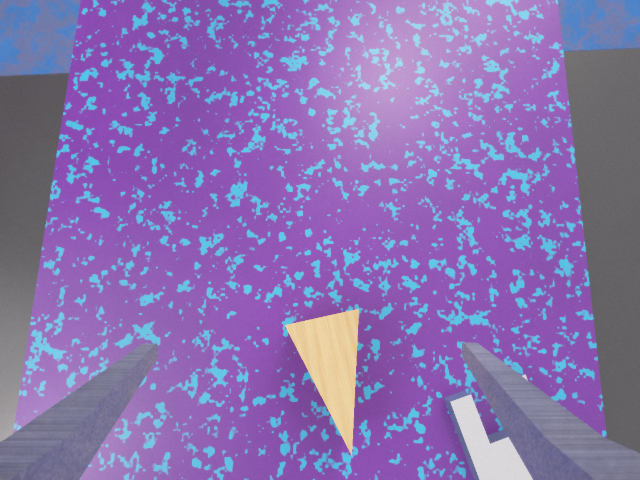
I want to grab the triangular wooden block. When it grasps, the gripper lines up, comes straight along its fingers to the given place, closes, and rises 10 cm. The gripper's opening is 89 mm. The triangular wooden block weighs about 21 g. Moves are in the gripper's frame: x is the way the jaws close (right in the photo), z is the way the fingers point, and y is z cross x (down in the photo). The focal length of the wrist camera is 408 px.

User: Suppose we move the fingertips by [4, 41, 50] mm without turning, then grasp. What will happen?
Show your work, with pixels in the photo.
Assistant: Open fingertips: [220, 377] and [425, 377]
Their height above the table: 31 mm
Way in: clear.
The fingers overlap it by 8 mm from their tips.
Width at the pads: 18 mm
Once gripped, the pads press on it about 15° from head-on.
Weight: about 21 g
Center of mass: [330, 357]
The pads can hold that.
Answer: It's held firmly, and lifts cleanly.
